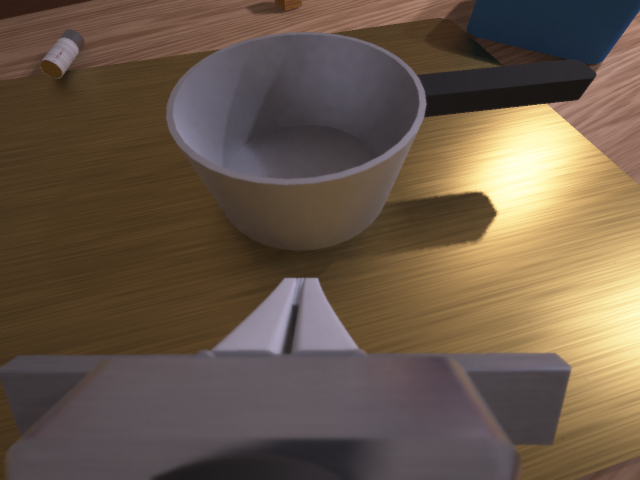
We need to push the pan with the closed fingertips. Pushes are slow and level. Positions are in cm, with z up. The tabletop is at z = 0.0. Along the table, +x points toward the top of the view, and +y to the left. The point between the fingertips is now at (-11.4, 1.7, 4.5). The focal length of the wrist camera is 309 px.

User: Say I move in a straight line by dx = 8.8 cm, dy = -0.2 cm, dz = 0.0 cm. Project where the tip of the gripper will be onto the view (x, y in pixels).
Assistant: (308, 151)

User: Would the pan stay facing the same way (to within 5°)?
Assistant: Yes.
